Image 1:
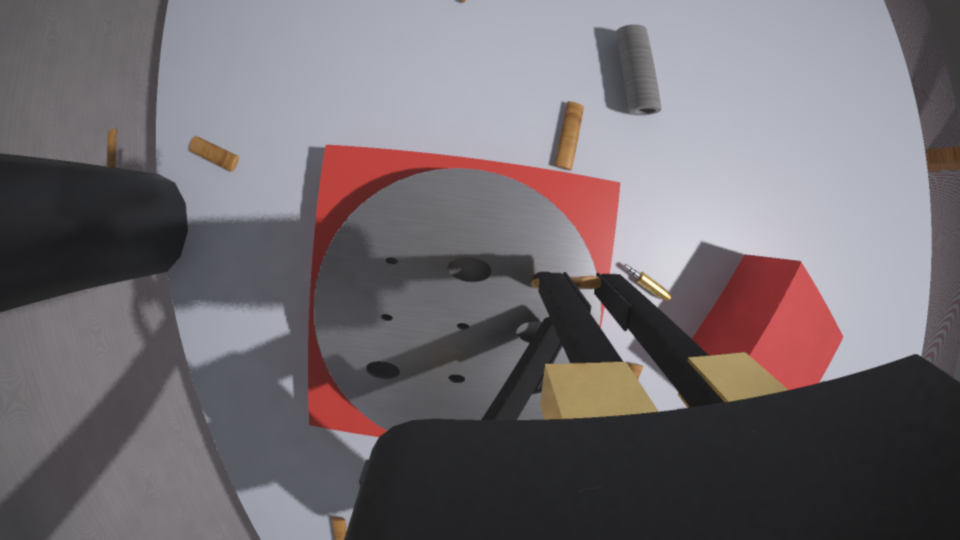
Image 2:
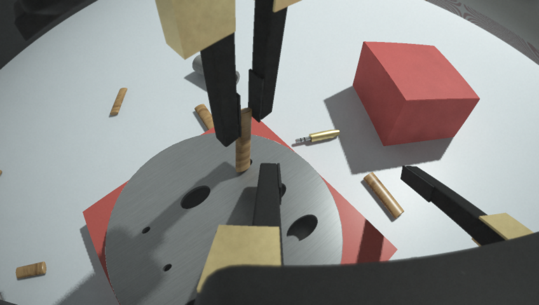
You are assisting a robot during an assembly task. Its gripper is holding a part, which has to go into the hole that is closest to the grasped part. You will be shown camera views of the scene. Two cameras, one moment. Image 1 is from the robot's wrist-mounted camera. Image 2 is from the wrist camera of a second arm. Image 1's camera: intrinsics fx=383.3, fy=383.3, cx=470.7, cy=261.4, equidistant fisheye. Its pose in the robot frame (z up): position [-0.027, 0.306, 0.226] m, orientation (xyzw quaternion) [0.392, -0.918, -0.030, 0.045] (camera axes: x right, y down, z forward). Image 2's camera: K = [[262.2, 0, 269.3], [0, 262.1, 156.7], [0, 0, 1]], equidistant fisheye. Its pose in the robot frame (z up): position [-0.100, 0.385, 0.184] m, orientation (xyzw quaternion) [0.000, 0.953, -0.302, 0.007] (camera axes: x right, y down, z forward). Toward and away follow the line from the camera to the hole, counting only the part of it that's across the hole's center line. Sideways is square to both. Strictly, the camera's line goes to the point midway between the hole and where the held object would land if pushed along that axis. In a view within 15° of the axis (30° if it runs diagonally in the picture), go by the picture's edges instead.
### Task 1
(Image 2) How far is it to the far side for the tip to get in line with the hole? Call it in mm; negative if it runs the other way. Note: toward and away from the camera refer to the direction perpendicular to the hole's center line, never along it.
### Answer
4
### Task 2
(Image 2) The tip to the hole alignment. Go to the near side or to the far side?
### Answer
far side
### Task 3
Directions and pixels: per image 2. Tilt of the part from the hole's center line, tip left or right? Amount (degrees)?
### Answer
left, 8°
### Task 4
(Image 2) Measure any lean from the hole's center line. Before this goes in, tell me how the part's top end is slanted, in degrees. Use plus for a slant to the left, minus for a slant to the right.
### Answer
-8°
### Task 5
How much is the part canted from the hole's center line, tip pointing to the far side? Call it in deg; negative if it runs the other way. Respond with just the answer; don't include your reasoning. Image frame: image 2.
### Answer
-16
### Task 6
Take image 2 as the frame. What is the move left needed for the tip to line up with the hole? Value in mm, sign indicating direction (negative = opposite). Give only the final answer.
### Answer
-1
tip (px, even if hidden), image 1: (540, 283)
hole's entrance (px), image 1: (545, 278)
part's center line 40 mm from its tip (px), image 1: (587, 282)
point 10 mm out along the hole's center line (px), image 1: (550, 281)
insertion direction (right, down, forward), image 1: [-0.06, -0.09, 0.99]
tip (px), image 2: (242, 168)
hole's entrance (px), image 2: (243, 164)
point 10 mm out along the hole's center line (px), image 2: (242, 156)
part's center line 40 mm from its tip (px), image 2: (243, 115)
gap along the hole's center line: 2 mm
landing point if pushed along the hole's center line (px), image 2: (243, 169)
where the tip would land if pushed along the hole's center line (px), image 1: (539, 283)
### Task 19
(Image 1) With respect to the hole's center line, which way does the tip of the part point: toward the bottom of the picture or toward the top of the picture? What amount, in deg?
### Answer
down, 15°
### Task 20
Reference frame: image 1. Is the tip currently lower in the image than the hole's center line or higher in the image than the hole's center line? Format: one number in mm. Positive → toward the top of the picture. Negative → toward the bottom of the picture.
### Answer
-4
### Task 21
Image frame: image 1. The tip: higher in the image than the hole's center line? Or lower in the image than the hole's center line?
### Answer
lower
